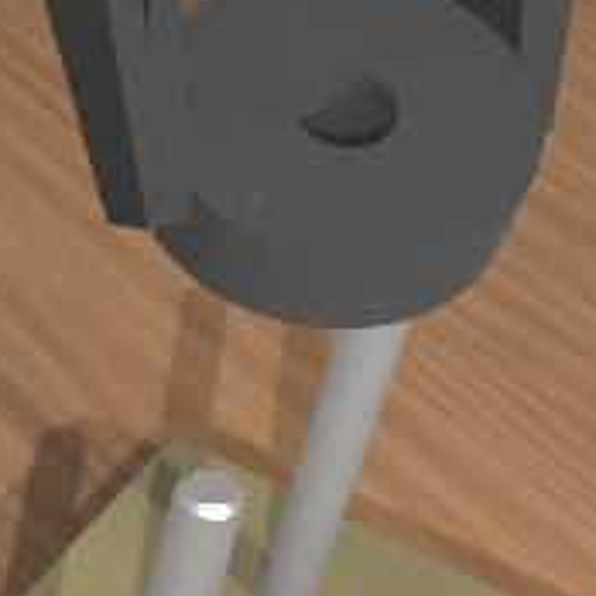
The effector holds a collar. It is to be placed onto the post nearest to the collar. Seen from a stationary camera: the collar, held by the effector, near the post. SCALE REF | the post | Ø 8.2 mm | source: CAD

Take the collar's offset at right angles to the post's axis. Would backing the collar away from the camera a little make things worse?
No
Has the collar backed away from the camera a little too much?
No
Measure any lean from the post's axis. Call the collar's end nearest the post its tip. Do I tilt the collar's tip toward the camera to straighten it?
Yes.
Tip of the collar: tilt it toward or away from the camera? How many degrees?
Toward, 14°
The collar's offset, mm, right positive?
2.4 mm
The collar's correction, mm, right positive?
-2.4 mm
